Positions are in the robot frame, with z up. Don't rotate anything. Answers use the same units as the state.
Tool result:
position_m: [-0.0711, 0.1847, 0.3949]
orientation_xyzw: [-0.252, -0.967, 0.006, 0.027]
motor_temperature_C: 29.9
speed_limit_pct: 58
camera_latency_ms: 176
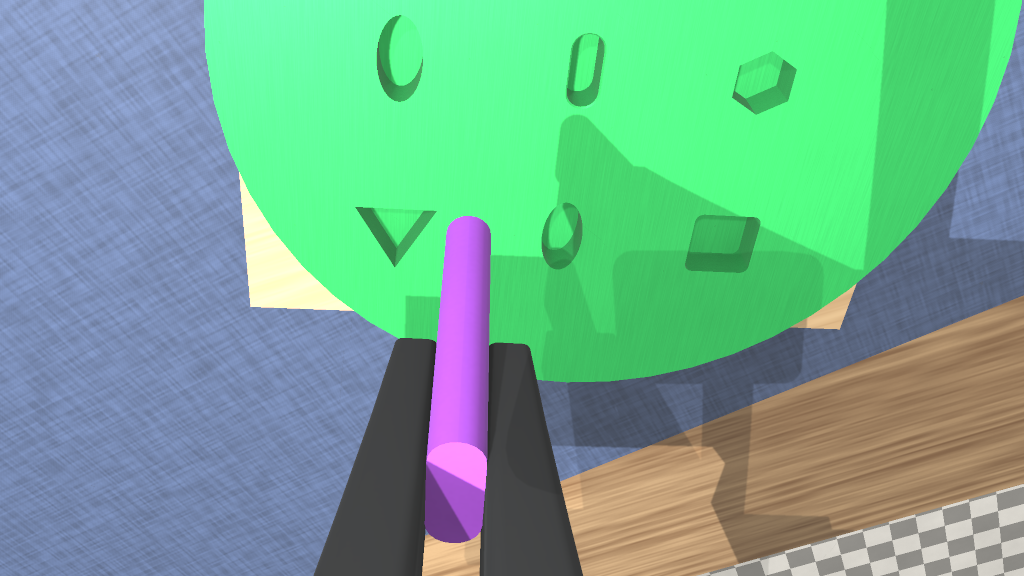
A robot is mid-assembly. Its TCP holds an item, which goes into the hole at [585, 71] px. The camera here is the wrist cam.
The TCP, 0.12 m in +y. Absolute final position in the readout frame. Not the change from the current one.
[-0.0711, 0.3047, 0.3949]
